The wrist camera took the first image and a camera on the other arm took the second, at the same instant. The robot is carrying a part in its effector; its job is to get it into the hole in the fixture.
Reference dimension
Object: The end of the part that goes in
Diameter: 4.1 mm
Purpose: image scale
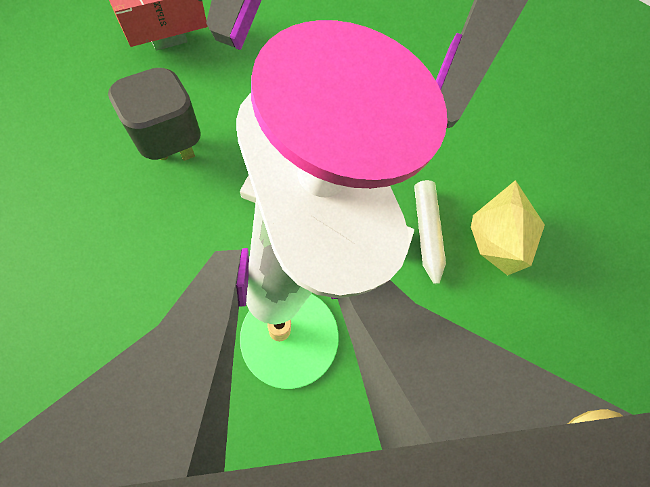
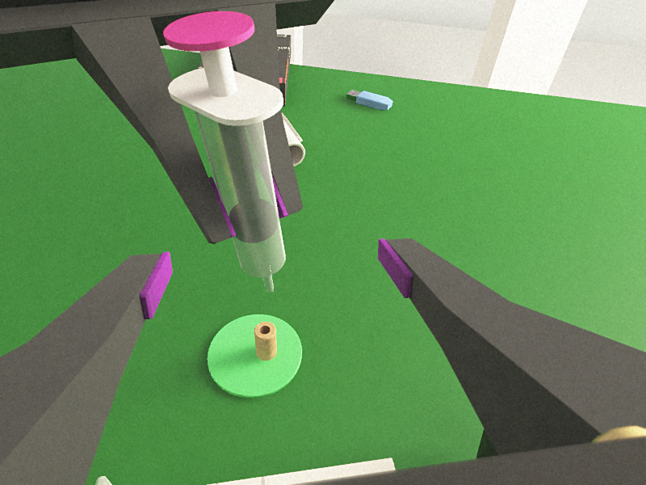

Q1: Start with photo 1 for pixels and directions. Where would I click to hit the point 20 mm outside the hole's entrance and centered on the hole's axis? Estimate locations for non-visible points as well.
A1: x=278, y=313

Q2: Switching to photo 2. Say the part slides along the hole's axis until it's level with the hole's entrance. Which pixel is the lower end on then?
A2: x=271, y=327

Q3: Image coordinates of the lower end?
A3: x=269, y=289

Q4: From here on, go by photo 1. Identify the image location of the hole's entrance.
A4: x=279, y=323

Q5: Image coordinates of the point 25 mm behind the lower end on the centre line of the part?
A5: x=277, y=289

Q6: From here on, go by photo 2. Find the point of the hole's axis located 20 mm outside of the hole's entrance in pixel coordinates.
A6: x=262, y=300

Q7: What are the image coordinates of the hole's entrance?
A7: x=264, y=329

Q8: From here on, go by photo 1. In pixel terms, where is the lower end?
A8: x=269, y=309

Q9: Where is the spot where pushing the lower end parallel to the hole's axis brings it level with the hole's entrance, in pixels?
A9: x=271, y=322

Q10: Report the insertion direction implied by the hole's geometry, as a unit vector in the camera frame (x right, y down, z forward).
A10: [-0.10, 0.38, 0.92]

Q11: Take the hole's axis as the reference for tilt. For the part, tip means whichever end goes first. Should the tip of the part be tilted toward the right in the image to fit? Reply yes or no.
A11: yes

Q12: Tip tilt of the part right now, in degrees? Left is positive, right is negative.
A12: +7°

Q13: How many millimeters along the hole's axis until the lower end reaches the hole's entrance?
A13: 25.2 mm

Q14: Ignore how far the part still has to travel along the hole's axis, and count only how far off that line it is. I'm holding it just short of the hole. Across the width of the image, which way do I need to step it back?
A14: To the right.

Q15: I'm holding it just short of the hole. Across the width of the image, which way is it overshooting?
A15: To the left.

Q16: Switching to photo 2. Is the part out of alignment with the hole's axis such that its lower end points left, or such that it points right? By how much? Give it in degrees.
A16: 6° right

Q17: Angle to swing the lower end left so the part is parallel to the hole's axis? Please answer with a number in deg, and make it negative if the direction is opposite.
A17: 6

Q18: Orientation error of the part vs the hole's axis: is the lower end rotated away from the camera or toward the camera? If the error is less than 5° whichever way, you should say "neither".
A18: neither

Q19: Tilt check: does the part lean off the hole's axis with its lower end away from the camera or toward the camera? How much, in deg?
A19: 3° away
